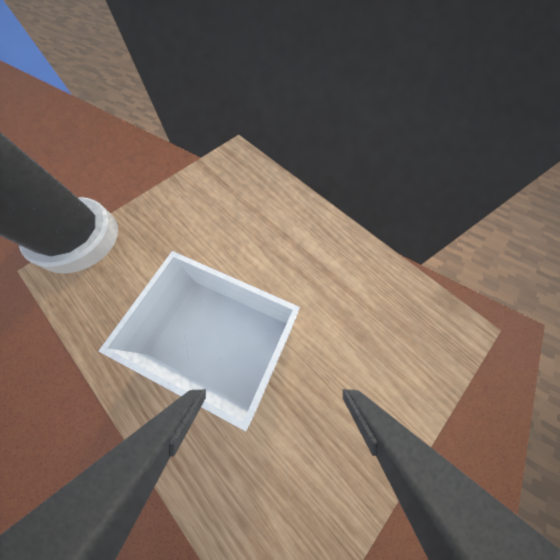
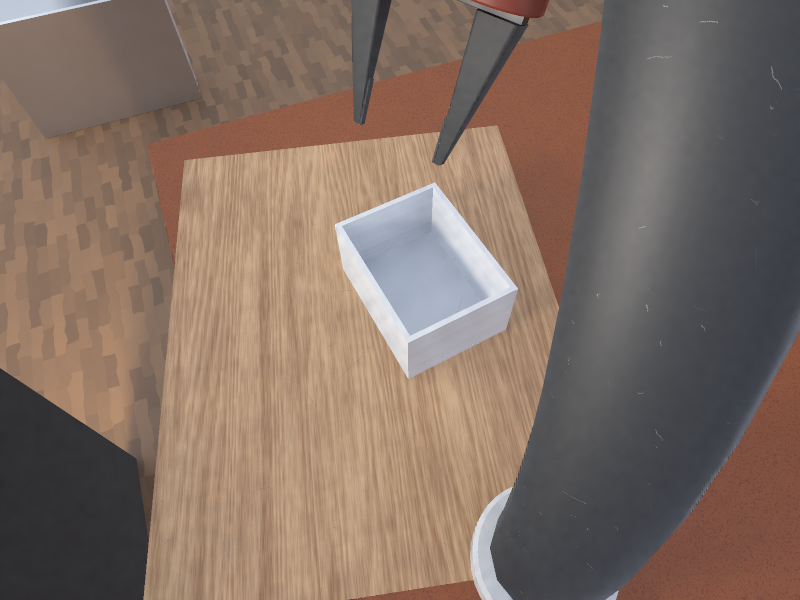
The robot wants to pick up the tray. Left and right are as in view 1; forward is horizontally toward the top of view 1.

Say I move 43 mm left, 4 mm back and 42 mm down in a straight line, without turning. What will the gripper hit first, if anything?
Nothing
